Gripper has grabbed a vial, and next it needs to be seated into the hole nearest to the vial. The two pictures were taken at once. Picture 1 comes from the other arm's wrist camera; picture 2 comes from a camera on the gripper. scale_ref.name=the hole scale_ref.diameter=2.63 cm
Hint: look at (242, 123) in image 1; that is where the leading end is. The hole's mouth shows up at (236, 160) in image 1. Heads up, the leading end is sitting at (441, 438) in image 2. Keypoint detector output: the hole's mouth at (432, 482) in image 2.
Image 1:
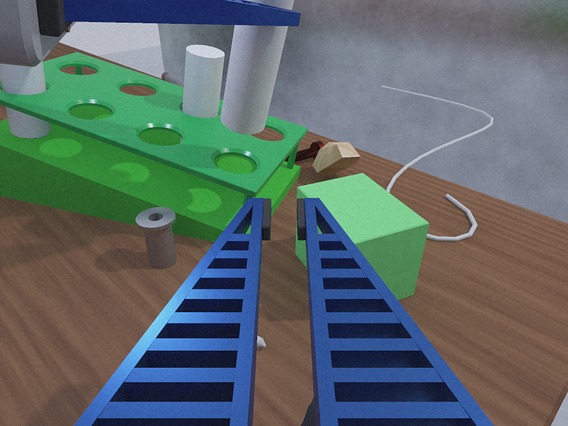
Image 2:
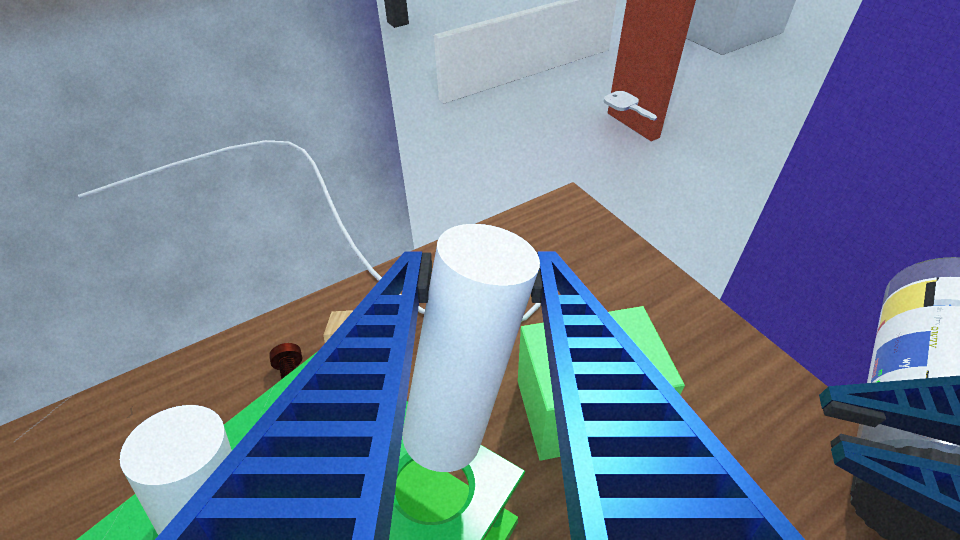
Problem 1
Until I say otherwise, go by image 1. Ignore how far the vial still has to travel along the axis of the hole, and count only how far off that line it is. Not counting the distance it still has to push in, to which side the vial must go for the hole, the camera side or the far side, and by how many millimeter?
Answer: To the far side, 2.0 mm.

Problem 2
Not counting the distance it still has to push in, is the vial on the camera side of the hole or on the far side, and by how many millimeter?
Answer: On the camera side, 2.0 mm.

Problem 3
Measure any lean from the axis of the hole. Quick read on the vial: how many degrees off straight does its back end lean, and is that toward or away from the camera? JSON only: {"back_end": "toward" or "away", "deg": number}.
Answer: {"back_end": "toward", "deg": 6}

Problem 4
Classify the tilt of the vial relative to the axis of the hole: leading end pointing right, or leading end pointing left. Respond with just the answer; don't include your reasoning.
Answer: left

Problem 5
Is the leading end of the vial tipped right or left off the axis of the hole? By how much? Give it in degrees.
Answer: left, 2°

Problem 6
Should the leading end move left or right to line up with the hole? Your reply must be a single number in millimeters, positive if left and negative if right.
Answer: 0.5

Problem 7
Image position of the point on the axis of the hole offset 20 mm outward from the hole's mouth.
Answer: (240, 130)

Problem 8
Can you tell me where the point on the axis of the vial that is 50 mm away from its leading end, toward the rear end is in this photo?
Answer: (259, 35)

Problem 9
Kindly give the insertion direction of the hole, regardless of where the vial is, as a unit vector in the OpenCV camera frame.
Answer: [-0.19, 0.80, 0.57]

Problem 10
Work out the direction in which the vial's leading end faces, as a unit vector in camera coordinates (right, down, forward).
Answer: [-0.23, 0.72, 0.65]

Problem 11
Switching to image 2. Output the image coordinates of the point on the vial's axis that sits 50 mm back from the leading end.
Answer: (470, 324)

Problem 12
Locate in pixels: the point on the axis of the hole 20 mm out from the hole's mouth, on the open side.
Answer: (434, 448)

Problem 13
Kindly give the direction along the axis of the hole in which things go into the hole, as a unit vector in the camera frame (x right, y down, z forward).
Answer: [-0.09, 0.80, 0.60]

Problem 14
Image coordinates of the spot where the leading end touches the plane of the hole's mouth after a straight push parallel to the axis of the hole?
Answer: (438, 482)

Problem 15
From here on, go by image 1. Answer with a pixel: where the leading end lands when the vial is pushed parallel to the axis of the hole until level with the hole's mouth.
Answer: (236, 162)

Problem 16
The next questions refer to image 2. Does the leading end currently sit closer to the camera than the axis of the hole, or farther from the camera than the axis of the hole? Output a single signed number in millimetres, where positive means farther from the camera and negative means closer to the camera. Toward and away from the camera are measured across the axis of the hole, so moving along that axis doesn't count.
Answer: 0.1
